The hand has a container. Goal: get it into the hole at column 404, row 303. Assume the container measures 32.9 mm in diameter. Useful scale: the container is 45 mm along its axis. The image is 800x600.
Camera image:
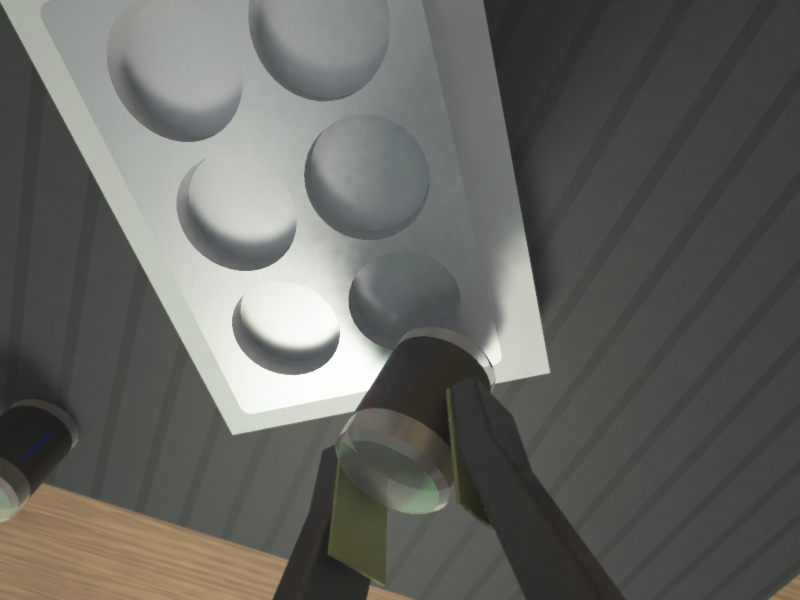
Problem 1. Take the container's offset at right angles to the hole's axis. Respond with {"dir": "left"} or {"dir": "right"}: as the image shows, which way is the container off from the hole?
{"dir": "right"}

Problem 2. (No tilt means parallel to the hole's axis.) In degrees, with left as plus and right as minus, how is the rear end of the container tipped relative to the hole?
+22°

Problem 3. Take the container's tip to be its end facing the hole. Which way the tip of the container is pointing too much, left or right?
It points too much to the right.

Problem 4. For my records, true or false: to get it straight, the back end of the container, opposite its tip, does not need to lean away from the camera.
True

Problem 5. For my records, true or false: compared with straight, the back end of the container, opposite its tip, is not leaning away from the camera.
False

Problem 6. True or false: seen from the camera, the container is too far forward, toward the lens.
False

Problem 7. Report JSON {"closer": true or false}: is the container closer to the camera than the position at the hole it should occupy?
{"closer": false}

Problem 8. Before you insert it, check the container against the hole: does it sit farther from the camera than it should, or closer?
Farther
